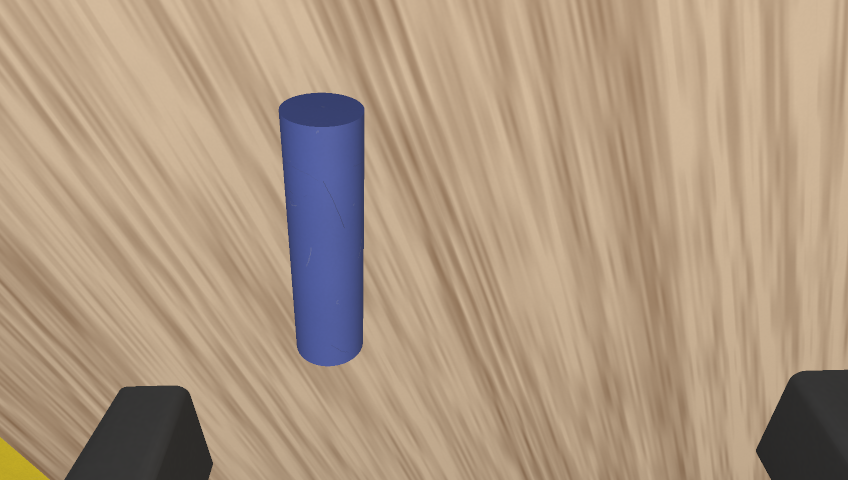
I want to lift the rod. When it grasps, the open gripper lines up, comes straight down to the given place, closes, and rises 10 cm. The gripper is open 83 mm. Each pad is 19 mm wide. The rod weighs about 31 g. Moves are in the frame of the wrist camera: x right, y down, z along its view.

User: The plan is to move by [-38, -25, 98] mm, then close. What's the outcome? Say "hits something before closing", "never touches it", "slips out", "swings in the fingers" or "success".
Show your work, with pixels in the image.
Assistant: Open fingertips: [191, 246] and [466, 241]
Their height above the table: 13 mm
Way in: clear.
The fingers overlap it by 9 mm from their tips.
Width at the pads: 22 mm
Once gripped, the pads press on it about 15° from head-on.
Weight: about 31 g
Center of mass: [326, 240], 0 mm horizontally from the middle of where it's gripped
The pads can hold that.
Answer: success
